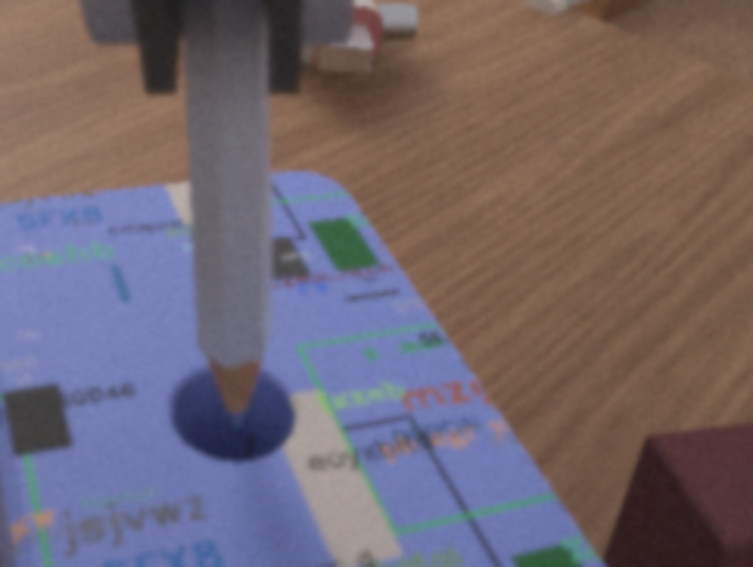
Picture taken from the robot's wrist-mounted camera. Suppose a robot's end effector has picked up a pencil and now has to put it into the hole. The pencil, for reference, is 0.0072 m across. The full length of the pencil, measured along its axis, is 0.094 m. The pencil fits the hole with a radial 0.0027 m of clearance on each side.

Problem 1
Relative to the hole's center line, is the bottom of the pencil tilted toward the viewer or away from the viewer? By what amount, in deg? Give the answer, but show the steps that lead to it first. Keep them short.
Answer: If it were straight, the pencil would be seen about 45° from end-on
It's seen about 45° from end-on
Its rear end leans 45 - 45 = 0°
Answer: 0°

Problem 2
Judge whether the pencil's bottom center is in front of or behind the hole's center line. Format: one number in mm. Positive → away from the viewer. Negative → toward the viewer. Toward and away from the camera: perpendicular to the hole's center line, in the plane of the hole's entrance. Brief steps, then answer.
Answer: Bottom at (237, 425), hole at (233, 410)
Gap along the axis ≈ 1.1 mm
Pushed straight in, it lands at (236, 434)
Its miss has a component of 23.8 px toward the viewer
Scale that way ≈ 7.52 px/mm
Offset = 23.8 / 7.52 = 3.2 mm
Answer: -3.2

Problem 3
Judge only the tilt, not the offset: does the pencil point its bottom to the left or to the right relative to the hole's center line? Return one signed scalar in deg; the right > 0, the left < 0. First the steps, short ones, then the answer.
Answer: Bottom at (237, 425)
30 mm back along its center line: (230, 163)
If it were straight, that would be at (267, 164)
The difference has a component of 36.9 px to the left
At about 11.88 px/mm, that's 36.9 / 11.88 = 3.1 mm
Its rear end leans asin(3.1 / 30) = 6° that way, so its bottom points to the right
Answer: 6
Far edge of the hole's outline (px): (238, 366)
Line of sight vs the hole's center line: 45°
